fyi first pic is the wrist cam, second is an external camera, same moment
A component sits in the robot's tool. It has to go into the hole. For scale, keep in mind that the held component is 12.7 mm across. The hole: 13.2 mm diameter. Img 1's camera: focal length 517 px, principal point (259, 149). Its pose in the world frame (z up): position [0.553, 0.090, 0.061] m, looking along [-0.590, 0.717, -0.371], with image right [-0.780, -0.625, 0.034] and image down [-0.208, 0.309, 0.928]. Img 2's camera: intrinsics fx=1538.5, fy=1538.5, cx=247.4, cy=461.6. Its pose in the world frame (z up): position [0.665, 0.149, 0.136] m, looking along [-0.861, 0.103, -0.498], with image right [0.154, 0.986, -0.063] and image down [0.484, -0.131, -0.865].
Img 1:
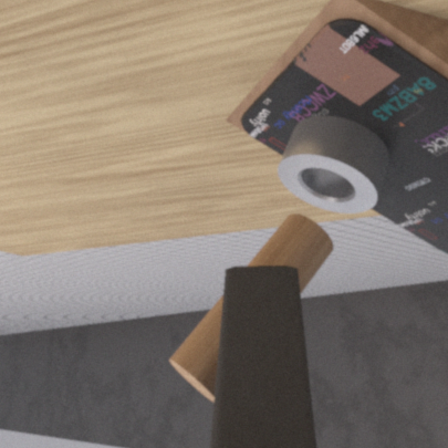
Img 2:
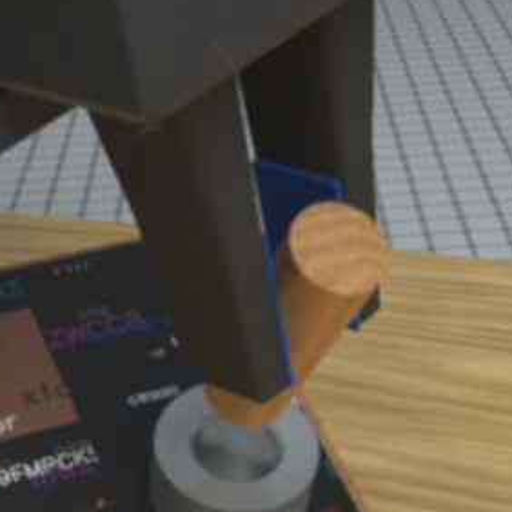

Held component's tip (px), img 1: (310, 233)
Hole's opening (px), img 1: (326, 185)
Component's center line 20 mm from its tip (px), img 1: (256, 302)
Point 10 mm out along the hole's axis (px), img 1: (313, 221)
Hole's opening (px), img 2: (237, 444)
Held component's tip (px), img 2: (245, 387)
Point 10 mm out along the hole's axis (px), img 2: (244, 402)
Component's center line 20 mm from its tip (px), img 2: (289, 323)
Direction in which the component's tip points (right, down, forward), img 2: [-0.29, 0.38, 0.88]
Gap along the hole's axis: 13.2 mm
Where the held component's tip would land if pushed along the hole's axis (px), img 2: (236, 443)
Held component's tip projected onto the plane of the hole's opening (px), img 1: (326, 185)
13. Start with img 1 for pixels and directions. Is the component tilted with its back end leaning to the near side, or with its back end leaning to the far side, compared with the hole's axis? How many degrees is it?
2° to the near side
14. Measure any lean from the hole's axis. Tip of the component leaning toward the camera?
No
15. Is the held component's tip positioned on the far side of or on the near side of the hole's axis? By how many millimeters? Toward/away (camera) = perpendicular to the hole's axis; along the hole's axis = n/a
0.0 mm
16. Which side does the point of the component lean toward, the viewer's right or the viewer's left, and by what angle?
The viewer's right, 17°
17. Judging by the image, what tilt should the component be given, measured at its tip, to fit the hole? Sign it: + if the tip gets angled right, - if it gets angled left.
-17°
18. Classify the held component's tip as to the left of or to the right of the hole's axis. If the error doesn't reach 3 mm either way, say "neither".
neither
